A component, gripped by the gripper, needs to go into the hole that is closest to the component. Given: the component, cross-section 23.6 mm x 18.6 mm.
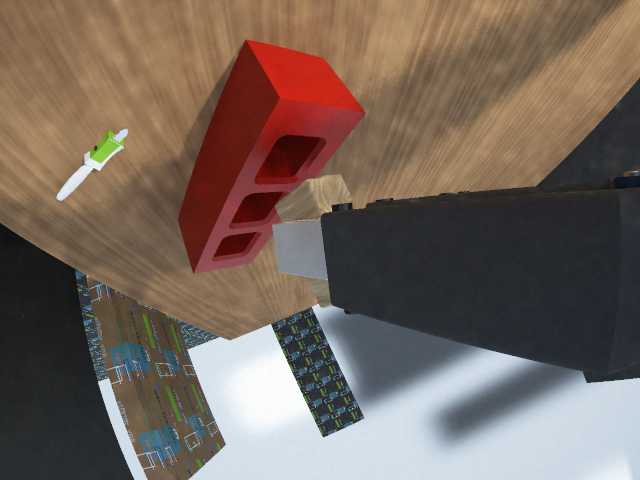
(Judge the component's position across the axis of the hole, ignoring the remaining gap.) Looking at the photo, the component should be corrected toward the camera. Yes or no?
Yes
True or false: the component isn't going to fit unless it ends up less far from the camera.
True
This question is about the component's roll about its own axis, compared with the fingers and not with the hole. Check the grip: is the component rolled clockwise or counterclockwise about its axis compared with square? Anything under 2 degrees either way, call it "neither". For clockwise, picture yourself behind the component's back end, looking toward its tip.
neither
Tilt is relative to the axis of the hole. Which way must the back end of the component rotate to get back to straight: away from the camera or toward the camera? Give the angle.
Toward the camera, 16.7°
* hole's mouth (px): [289, 161]
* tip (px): [306, 188]
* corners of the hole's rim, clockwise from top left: [282, 138], [324, 141], [295, 180], [256, 181]
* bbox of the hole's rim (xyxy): [256, 138, 324, 181]
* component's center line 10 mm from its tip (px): [317, 212]
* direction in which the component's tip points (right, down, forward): [-0.41, -0.91, 0.04]
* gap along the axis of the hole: 13.3 mm
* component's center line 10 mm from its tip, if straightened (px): [317, 209]
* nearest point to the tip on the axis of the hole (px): [302, 187]
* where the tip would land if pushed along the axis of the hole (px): [293, 162]
